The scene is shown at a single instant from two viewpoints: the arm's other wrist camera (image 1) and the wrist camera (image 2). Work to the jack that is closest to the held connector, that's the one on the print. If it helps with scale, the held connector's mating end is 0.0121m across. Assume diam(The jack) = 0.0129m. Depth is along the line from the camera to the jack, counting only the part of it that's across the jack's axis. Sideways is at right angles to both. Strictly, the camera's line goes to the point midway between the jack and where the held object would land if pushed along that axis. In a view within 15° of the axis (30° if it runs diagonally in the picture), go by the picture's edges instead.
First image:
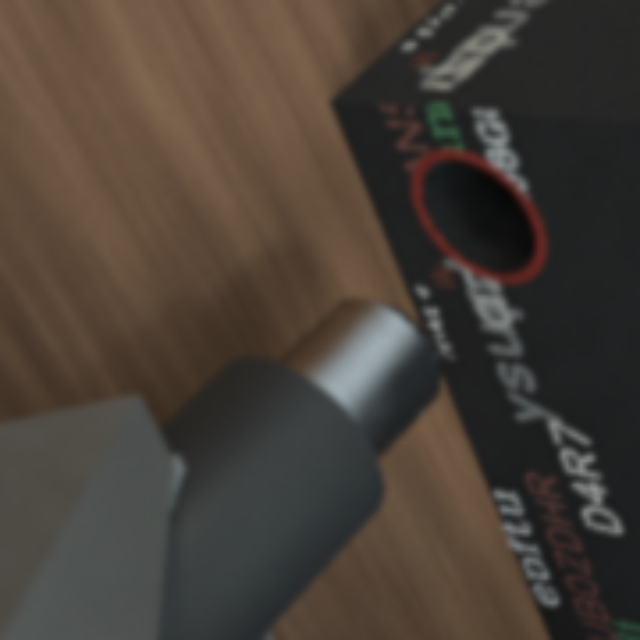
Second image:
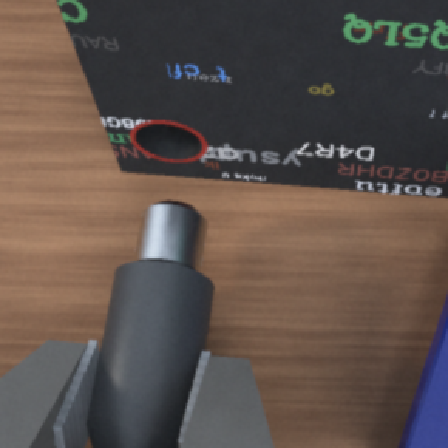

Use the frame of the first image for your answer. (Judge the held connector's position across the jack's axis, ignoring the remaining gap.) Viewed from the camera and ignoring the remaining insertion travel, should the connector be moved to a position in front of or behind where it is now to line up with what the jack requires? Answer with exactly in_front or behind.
in_front

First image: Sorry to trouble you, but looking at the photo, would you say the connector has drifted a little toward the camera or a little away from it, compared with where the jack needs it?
away

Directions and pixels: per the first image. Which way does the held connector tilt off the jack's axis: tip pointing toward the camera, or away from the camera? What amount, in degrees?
0°

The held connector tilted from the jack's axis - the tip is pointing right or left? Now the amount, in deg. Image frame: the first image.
0°
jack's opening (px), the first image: (478, 217)
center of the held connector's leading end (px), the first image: (397, 341)
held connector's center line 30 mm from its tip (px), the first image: (176, 566)
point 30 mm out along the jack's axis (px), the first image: (274, 424)
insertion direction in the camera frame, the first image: [0.57, -0.63, 0.53]
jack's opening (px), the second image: (168, 142)
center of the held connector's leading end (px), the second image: (176, 211)
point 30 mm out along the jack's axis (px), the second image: (144, 288)
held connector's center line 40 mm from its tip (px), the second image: (141, 423)
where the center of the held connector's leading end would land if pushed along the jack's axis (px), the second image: (187, 144)
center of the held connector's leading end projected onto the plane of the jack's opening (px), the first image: (487, 248)
